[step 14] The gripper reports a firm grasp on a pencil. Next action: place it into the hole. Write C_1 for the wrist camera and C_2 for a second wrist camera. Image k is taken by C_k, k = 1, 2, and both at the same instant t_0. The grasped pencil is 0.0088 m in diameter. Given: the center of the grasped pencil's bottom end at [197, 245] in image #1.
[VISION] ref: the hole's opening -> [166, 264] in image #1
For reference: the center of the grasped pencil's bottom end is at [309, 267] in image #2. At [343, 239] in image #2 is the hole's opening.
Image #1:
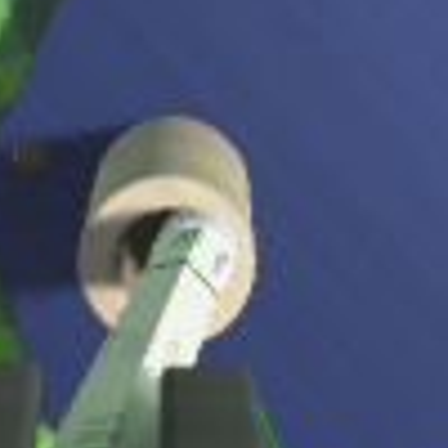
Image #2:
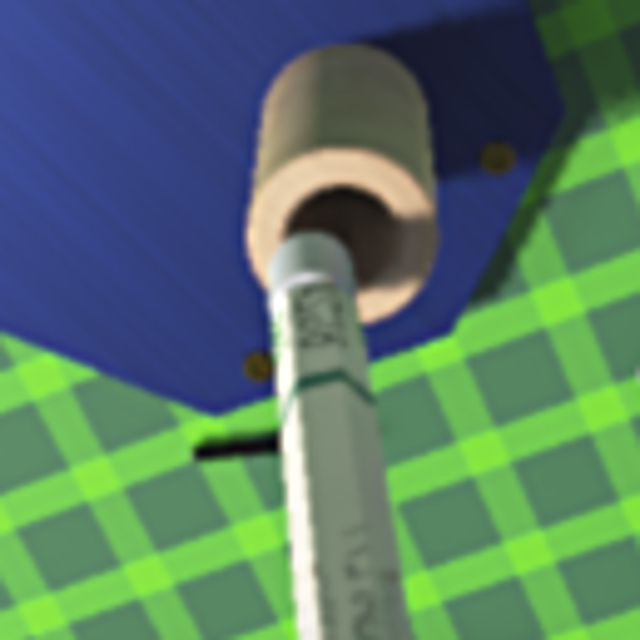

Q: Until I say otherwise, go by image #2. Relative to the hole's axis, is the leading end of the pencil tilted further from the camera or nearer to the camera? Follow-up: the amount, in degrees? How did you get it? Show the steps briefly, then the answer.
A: If it were straight, the pencil would be seen about 22° from end-on
It's seen about 25° from end-on
Its rear end leans 25 - 22 = 3° further from the camera, so its leading end points nearer to the camera
Final answer: Nearer, 3°
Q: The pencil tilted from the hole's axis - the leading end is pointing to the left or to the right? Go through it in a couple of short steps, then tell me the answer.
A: Leading end at [309, 267]
50 mm back along its center line: [340, 516]
If it were straight, that would be at [298, 489]
The difference has a component of 43.5 px to the right
At about 11.9 px/mm, that's 43.5 / 11.9 = 3.7 mm
Its rear end leans asin(3.7 / 50) = 4° that way, so its leading end points to the left
Final answer: Left
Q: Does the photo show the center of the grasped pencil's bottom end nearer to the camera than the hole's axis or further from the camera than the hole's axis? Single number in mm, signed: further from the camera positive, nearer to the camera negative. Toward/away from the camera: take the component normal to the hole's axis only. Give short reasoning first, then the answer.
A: Image #2: leading end at [309, 267], hole at [343, 239]
Image #1: leading end at [197, 245], hole at [166, 264]
Let g be the gap along the axis, d the offset away from image #2's camera, and s the offset to the right in image #2
s ≈ -3.4 mm
In image #2 it looks 3.0 mm out along the axis: 0.36 g + 0.93 d + 0.02 s = 3.0
In image #1 it looks -2.4 mm out along the axis: 0.24 g - 0.97 d + 0.02 s = -2.4
Solving: g = 1.4 mm, d = 2.8 mm
Final answer: 2.8
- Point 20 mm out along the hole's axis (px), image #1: [162, 309]
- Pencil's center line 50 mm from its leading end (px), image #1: [156, 342]
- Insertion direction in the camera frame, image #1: [0.03, -0.14, 0.99]
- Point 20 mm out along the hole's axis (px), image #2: [342, 313]
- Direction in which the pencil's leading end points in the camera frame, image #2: [0.00, -0.46, 0.89]
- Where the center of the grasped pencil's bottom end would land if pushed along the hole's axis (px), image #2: [310, 262]
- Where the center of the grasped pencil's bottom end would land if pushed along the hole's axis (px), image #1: [197, 242]
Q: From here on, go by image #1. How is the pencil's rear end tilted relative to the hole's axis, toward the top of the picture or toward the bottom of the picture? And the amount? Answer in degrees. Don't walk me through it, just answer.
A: Up, 3°
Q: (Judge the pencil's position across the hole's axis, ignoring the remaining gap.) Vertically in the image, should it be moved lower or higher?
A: Lower
